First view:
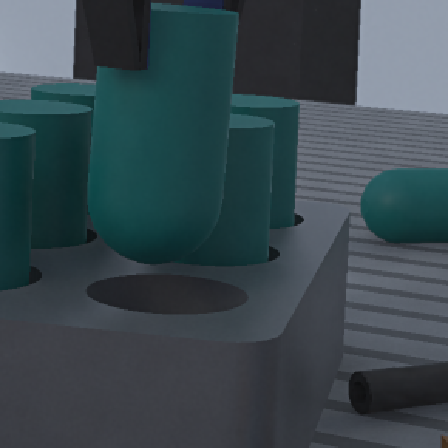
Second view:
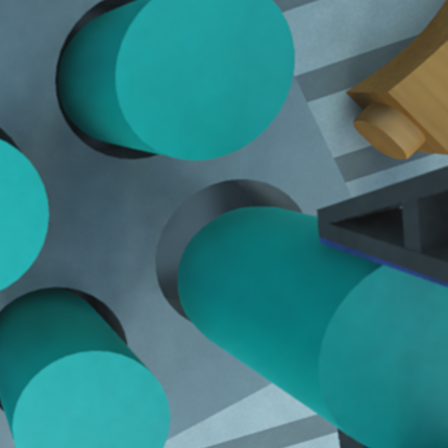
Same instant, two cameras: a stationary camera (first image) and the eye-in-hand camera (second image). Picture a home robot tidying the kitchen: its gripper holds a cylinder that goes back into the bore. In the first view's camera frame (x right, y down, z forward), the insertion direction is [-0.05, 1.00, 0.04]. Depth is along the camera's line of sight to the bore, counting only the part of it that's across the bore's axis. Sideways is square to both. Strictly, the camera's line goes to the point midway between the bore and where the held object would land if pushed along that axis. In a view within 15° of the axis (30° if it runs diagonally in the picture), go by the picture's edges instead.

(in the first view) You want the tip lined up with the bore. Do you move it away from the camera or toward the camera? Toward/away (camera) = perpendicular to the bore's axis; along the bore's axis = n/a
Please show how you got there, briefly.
The first view: tip at (148, 261), bore at (167, 293)
The second view: tip at (221, 265), bore at (233, 256)
Let g be the gap along the axis, d the offset away from the first view's camera, and s the offset to the right in the first view
s ≈ -4.2 mm
In the first view it looks 6.5 mm out along the axis: 0.97 g + 0.24 d = 6.5
In the second view it looks -1.1 mm out along the axis: 0.49 g - 0.82 d + 0.3 s = -1.1
Solving: g = 5.9 mm, d = 3.3 mm
Final answer: toward
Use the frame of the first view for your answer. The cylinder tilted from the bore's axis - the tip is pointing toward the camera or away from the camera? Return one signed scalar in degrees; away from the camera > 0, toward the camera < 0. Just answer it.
0
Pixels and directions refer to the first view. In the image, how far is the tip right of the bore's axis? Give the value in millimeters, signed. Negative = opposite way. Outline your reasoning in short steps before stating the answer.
Tip at (148, 261), bore at (167, 293)
Gap along the axis ≈ 5.9 mm
Pushed straight in, it lands at (147, 288)
Its miss has a component of 19.5 px left
Scale that way ≈ 4.66 px/mm
Offset = 19.5 / 4.66 = 4.2 mm
Final answer: -4.2
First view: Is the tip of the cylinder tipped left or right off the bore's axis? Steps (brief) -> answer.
Tip at (148, 261)
50 mm back along its center line: (169, 31)
If it were straight, that would be at (159, 30)
The difference has a component of 9.7 px right
At about 4.66 px/mm, that's 9.7 / 4.66 = 2.1 mm
Its rear end leans asin(2.1 / 50) = 2° that way, so its tip points left
Final answer: left
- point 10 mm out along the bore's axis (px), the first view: (169, 246)
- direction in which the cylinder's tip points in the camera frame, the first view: [-0.09, 1.00, 0.04]
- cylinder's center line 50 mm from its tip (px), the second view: (397, 342)
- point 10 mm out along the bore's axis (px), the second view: (256, 267)
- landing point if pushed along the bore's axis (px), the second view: (208, 258)
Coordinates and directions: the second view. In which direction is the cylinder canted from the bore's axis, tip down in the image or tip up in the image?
down
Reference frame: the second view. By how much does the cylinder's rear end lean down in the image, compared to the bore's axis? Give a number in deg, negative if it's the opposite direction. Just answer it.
-2
